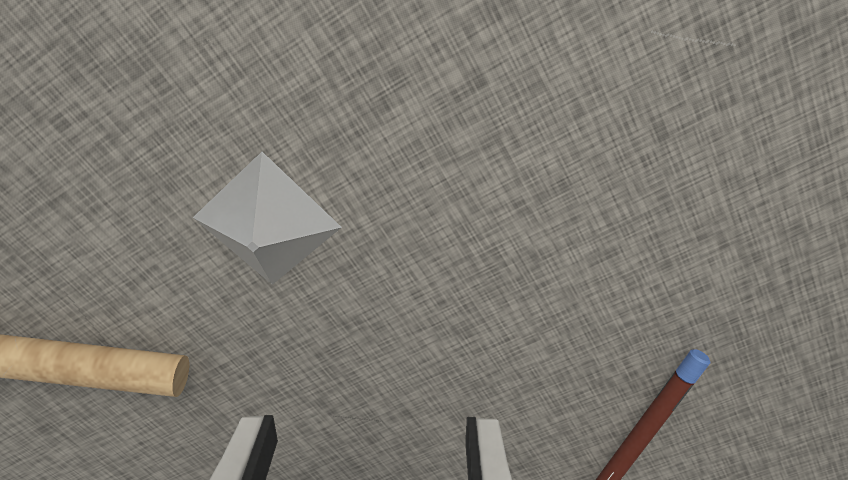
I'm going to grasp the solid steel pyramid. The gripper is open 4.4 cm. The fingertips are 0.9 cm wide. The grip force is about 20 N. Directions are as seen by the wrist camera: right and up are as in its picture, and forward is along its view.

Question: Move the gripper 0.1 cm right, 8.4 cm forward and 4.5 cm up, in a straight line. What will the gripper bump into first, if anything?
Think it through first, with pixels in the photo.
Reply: Path of the gripper's tip: (370, 427) to (394, 236)
Height above the table: 10.8 cm to 1.3 cm
Nothing is in the way.
Answer: Nothing

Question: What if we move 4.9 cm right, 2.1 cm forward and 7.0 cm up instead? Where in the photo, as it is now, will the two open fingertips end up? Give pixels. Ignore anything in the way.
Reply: (478, 142) and (640, 143)

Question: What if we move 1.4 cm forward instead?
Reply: (290, 408) and (461, 409)
